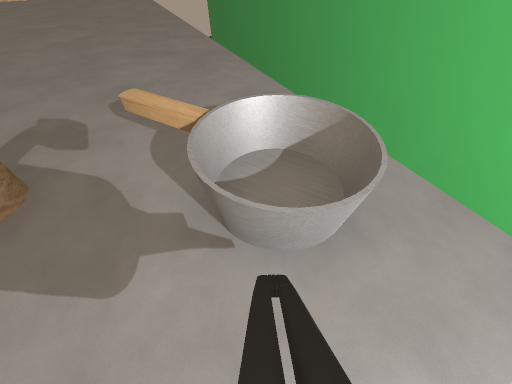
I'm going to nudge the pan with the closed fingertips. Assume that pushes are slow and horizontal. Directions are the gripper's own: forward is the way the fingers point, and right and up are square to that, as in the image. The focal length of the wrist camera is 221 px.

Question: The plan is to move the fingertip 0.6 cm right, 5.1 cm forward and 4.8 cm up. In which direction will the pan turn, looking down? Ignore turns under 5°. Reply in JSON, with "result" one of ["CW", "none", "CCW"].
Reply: {"result": "none"}

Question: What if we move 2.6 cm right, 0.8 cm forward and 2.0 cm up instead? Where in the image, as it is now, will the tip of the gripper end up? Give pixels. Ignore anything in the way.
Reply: (314, 238)

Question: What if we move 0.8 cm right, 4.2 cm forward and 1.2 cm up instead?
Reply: (277, 235)

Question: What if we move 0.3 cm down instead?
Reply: (271, 283)

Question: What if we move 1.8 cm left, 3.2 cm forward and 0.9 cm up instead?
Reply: (242, 243)

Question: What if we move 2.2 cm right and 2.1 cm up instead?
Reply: (310, 241)

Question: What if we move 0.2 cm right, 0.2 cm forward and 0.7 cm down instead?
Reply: (275, 287)
